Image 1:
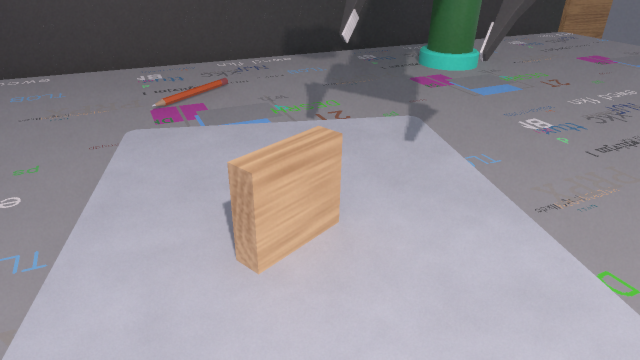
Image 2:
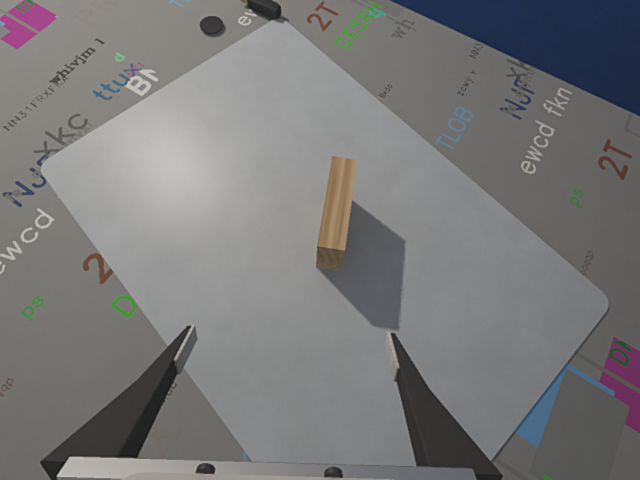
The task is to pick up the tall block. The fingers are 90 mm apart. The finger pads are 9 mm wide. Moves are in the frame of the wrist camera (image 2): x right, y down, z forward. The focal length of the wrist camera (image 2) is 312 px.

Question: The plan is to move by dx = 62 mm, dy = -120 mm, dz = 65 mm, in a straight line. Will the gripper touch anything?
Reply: No.

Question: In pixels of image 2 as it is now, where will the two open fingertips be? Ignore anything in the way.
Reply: (324, 128) and (455, 133)
